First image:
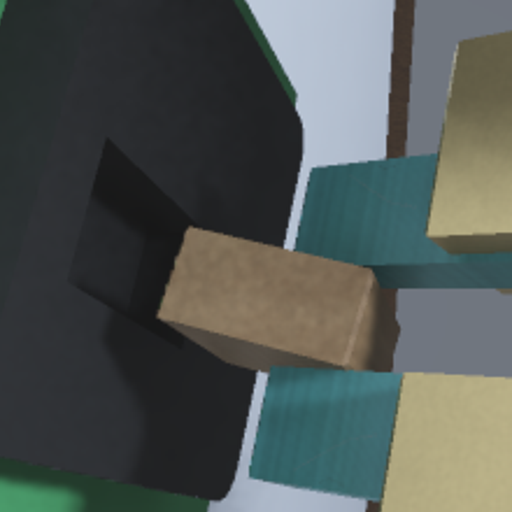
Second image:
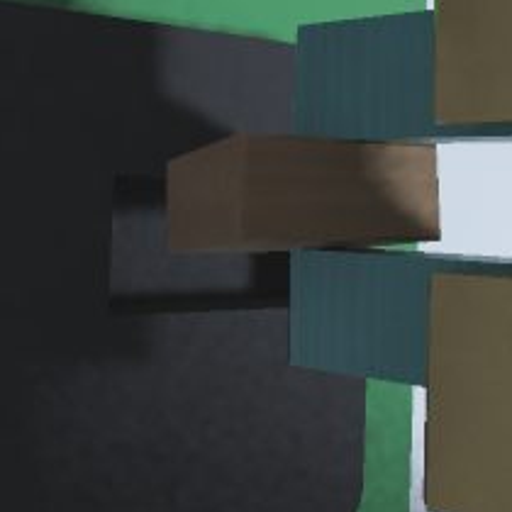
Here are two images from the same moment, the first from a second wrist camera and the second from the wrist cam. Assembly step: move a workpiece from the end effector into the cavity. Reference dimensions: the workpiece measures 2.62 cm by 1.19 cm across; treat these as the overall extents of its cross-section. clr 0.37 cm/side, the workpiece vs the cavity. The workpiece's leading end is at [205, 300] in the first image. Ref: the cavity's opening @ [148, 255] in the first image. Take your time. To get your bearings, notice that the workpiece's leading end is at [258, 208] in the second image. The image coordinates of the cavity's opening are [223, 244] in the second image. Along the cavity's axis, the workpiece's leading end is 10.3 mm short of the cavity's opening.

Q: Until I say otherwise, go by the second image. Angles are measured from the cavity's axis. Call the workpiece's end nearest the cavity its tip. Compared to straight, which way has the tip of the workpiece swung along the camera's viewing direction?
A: Away from the camera

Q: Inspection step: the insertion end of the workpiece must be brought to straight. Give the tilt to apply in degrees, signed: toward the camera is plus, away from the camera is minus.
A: 4°

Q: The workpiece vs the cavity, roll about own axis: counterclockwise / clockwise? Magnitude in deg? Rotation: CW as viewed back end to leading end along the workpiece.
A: 1 deg counterclockwise

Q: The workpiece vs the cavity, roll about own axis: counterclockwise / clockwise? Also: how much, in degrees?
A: 1 deg counterclockwise

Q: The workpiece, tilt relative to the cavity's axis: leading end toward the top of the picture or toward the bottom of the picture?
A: Down

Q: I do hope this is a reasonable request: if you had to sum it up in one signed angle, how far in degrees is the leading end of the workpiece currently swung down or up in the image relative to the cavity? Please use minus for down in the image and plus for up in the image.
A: -6°
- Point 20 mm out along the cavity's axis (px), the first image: [280, 268]
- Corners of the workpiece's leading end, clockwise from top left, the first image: [185, 231], [245, 289], [222, 357], [156, 313]
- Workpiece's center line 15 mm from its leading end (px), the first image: [308, 326]
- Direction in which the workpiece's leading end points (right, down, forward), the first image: [-0.94, -0.23, 0.25]
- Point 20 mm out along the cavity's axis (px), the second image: [291, 254]
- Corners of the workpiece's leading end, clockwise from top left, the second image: [169, 166], [336, 172], [338, 246], [170, 249]
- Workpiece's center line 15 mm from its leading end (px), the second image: [309, 197]
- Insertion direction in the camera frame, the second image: [-0.56, 0.00, 0.83]
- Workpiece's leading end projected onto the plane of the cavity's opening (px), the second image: [225, 206]
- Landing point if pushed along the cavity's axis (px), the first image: [138, 292]
